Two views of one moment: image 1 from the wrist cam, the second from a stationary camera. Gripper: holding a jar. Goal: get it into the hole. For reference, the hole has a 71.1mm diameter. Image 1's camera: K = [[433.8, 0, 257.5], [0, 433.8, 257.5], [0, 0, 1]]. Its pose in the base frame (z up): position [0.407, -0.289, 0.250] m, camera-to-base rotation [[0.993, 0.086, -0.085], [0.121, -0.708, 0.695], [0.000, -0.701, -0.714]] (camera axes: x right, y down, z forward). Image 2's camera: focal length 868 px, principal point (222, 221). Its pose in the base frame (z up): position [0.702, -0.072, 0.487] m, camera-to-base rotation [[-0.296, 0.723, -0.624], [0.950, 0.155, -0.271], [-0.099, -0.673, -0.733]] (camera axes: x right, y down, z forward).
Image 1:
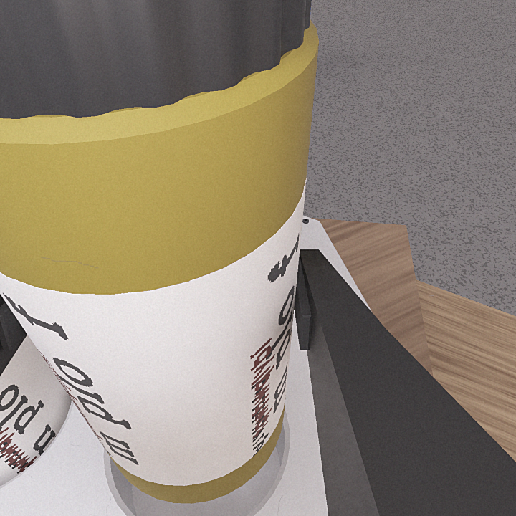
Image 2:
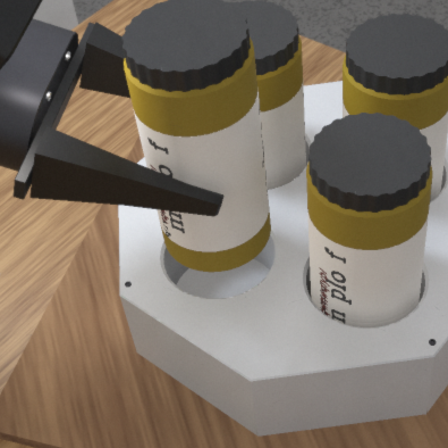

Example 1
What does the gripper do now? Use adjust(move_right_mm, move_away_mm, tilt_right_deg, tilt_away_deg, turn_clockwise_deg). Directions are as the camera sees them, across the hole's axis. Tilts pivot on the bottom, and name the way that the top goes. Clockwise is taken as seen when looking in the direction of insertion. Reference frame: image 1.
adjust(-1.7, -1.0, 0, 0, 0)
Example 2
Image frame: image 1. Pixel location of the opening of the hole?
(198, 434)
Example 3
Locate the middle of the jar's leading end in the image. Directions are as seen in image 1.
(196, 408)
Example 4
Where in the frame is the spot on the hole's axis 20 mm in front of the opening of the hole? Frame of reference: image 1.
(192, 412)
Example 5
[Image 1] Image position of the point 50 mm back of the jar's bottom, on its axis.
(179, 333)
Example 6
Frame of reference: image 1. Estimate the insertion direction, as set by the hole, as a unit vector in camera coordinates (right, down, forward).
[0.00, 0.70, 0.71]
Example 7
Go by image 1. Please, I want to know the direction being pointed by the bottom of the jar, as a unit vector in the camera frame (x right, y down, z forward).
[0.00, 0.70, 0.72]
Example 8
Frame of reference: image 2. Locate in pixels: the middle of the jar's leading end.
(217, 232)
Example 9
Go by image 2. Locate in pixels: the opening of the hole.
(218, 251)
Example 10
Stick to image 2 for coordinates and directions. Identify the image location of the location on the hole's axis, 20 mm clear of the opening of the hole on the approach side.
(215, 230)
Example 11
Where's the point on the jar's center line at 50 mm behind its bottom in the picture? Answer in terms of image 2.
(207, 174)
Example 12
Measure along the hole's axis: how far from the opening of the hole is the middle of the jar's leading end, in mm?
19.9 mm
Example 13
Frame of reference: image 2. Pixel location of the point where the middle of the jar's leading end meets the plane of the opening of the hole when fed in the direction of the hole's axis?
(220, 253)
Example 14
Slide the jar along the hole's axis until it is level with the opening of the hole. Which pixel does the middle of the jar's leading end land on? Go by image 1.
(201, 430)
